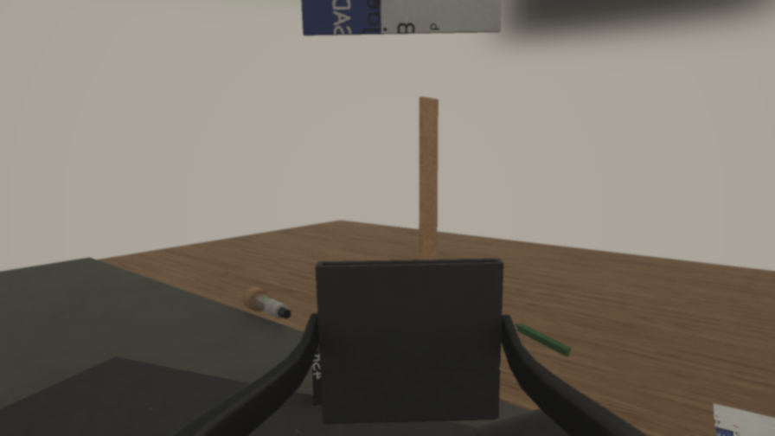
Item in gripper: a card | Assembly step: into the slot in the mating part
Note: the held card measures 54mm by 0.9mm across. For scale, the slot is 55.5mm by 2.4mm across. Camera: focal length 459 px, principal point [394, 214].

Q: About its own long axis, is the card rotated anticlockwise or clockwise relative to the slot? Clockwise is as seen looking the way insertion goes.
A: Clockwise
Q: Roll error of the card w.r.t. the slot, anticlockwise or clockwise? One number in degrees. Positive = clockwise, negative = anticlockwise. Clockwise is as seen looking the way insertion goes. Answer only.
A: 2
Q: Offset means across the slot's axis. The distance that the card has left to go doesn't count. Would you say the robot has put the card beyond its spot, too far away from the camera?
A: No
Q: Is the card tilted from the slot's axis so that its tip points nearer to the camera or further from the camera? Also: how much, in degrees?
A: 0°
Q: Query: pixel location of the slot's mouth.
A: [409, 262]
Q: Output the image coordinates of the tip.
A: [401, 33]
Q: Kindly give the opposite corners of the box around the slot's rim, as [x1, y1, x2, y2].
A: [321, 259, 496, 265]
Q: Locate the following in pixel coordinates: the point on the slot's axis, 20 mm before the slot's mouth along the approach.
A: [408, 200]
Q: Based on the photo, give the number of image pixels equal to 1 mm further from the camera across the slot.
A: 0.9
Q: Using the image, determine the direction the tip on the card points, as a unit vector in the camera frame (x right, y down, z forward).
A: [0.01, 0.98, 0.19]
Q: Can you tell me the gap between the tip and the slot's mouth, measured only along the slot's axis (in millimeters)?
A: 68
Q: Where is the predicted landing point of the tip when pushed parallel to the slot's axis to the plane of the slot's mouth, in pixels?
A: [403, 270]
